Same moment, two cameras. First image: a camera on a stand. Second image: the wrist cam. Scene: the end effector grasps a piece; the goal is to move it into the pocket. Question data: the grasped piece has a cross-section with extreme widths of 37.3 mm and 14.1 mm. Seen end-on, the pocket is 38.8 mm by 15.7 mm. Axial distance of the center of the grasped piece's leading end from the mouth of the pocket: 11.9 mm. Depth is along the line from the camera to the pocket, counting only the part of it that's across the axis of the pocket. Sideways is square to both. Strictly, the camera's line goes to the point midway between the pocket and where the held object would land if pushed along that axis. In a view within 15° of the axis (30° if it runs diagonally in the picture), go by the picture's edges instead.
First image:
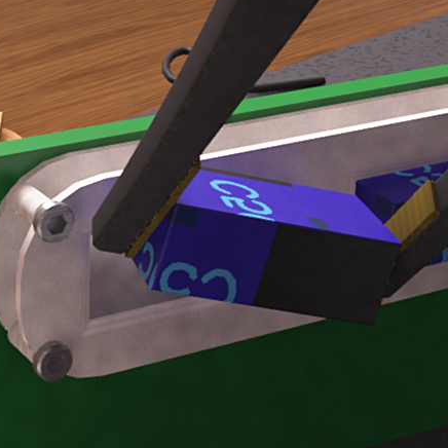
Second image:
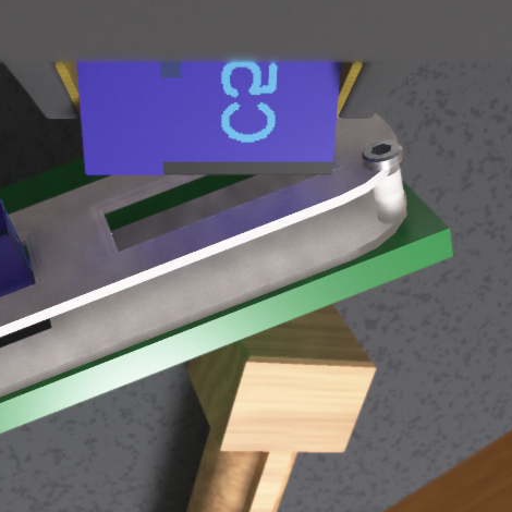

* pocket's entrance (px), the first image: (193, 259)
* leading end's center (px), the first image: (238, 214)
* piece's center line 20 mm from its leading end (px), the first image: (278, 267)
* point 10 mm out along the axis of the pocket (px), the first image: (225, 281)
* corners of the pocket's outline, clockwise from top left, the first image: (92, 237), (289, 196), (285, 278), (91, 324)
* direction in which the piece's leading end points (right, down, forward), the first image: [-0.23, -0.33, 0.92]
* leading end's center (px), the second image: (209, 156)
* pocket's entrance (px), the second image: (212, 186)
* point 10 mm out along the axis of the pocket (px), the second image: (197, 135)
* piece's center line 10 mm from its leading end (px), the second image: (208, 94)
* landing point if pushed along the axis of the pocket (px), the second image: (227, 220)
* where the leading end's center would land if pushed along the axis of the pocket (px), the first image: (199, 190)

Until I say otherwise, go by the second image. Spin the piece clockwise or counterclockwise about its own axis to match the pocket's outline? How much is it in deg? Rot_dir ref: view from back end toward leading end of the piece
counterclockwise, 15°

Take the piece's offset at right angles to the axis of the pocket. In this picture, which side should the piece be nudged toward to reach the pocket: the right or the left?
It should be nudged toward the left.

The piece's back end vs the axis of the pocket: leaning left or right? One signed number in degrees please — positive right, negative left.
16

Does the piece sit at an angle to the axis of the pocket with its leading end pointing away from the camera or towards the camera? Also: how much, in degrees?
towards, 3°

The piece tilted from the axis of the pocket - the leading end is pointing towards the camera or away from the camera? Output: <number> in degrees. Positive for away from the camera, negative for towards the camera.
-3

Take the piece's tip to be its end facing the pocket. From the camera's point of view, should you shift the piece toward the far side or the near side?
The far side
